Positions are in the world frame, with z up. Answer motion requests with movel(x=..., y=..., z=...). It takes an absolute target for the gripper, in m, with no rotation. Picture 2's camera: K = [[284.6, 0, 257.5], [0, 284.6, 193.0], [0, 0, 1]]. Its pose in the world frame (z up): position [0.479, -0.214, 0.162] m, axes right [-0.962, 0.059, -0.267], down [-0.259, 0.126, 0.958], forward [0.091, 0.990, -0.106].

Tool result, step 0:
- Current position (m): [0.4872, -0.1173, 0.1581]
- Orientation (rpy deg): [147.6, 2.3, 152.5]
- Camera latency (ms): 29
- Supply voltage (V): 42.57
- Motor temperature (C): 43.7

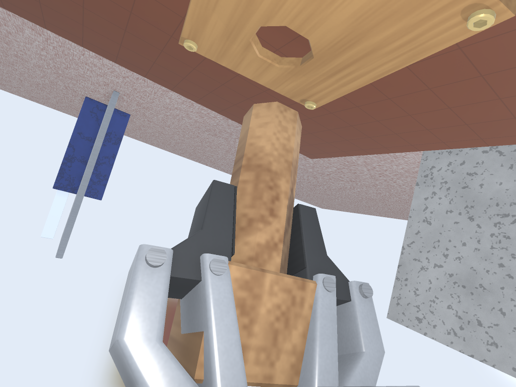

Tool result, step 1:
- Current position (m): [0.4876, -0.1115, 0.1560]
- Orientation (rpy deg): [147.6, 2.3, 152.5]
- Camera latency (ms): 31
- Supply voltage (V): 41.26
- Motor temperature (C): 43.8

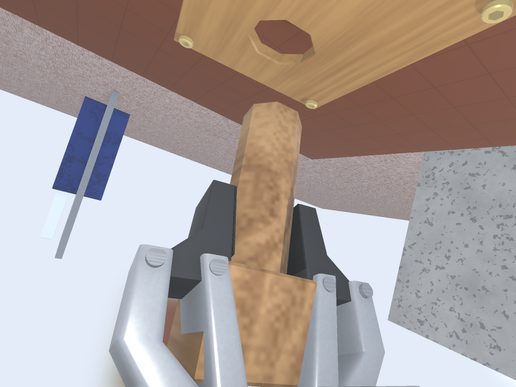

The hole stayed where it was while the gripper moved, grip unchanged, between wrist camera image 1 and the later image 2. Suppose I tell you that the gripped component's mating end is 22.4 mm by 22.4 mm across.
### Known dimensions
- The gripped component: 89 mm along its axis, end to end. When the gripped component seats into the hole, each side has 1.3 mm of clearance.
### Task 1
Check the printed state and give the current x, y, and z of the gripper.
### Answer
[0.4876, -0.1115, 0.1560]
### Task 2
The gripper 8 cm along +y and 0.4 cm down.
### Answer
movel(x=0.4876, y=-0.0315, z=0.1520)
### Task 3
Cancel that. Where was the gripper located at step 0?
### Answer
[0.4872, -0.1173, 0.1581]
